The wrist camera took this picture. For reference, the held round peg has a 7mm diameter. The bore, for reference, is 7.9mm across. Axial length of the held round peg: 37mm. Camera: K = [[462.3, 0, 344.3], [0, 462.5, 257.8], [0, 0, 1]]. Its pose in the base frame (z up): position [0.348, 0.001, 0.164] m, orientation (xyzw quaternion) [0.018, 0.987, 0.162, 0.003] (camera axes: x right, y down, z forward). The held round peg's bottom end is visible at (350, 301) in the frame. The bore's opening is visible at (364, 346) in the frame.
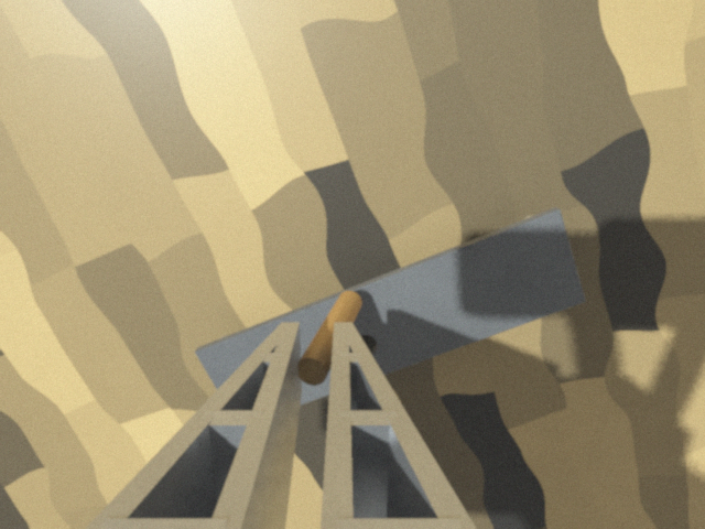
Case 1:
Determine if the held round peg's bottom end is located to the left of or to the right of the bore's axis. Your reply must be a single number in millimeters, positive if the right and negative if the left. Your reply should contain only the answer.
-4
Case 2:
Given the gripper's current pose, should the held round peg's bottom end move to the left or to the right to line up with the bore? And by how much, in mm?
right, 4 mm
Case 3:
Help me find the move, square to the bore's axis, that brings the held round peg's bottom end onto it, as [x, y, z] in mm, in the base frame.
[-4.2, 19.6, 0.0]
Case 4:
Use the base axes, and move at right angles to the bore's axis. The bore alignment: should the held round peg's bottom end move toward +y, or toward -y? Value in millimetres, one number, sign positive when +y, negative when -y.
+20
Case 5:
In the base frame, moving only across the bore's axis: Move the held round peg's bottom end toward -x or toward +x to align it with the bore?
-x
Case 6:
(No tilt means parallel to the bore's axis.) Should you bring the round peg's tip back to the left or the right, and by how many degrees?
The left, 14°
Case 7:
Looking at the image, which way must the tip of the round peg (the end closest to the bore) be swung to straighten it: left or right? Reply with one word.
left
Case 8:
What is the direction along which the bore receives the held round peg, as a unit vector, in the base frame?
[0.00, 0.00, -1.00]
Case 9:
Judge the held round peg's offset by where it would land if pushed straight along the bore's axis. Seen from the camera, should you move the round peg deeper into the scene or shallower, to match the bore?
Deeper
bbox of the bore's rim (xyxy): [352, 335, 377, 357]
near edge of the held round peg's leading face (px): (349, 290)
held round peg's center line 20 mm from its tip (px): (331, 334)
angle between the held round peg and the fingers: 14°
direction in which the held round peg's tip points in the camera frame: [0.24, -0.33, 0.91]
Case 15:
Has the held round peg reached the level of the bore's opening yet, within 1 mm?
no
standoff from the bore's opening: 8 mm
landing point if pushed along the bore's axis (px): (349, 290)
